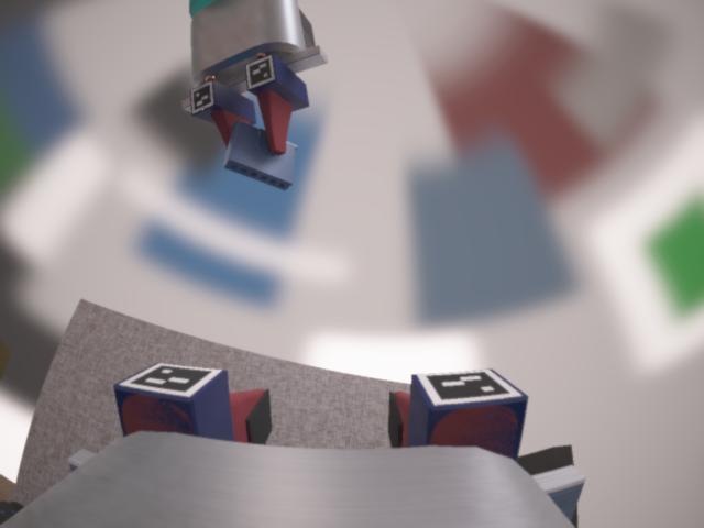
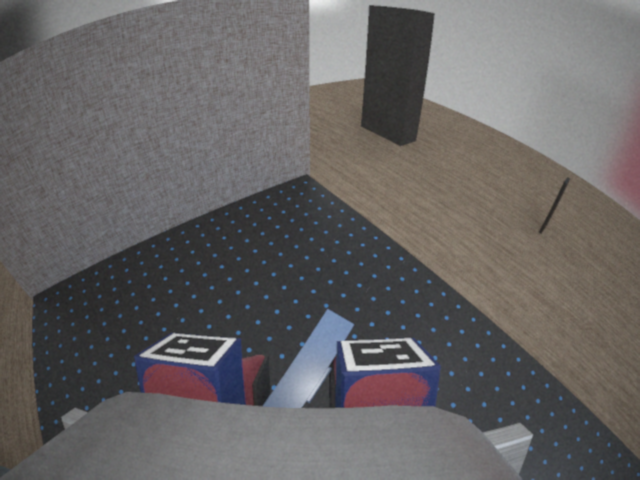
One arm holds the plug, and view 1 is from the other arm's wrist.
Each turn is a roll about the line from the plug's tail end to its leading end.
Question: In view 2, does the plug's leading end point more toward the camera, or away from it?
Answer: away
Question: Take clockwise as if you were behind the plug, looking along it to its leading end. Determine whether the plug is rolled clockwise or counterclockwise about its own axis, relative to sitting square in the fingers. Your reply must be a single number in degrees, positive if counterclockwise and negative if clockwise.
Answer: -31.9
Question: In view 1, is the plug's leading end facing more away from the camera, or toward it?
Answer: toward
